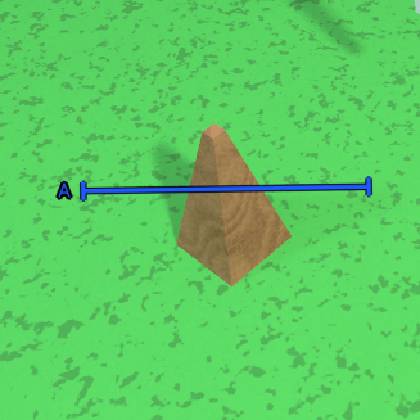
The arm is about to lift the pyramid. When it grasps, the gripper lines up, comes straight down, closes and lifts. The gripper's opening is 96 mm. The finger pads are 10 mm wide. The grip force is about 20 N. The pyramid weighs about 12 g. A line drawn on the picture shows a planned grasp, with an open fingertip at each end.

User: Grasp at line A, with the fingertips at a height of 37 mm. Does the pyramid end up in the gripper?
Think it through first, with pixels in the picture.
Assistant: Open fingertips: [83, 191] and [368, 186]
Way in: clear.
The fingers overlap it by 18 mm from their tips.
They meet a corner or a slope.
That's too steep for friction to hold.
Answer: No
